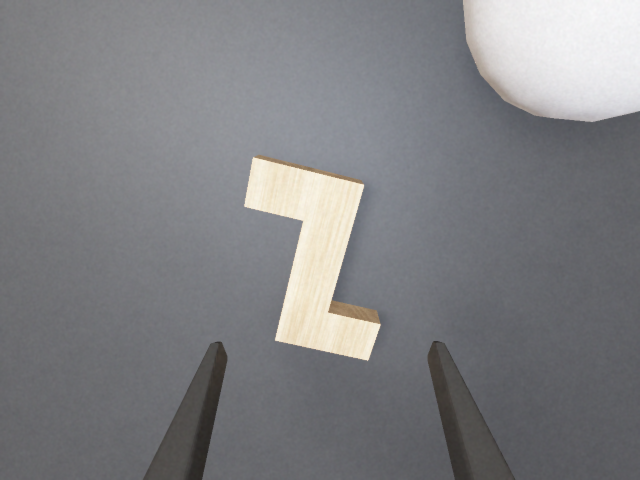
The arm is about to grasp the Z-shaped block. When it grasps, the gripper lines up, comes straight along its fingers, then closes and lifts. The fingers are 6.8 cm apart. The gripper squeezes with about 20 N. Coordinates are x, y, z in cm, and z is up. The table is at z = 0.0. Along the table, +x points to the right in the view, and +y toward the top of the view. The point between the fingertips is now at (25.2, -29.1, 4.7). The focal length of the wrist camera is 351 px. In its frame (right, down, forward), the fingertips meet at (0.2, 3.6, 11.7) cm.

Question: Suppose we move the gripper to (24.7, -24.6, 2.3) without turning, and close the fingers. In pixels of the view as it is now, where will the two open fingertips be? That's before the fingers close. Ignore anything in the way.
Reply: (220, 202) and (411, 200)

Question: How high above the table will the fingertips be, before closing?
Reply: 2.3 cm

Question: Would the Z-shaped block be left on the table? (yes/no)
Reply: yes

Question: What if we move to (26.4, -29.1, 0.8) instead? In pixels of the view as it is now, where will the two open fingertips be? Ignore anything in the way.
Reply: (275, 294) and (431, 294)

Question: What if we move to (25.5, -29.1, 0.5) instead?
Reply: (258, 291) and (411, 290)

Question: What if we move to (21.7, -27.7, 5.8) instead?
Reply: (90, 331) and (323, 330)

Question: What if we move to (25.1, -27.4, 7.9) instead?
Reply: (180, 374) and (475, 374)

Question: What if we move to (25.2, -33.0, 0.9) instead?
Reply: (253, 372) and (398, 372)
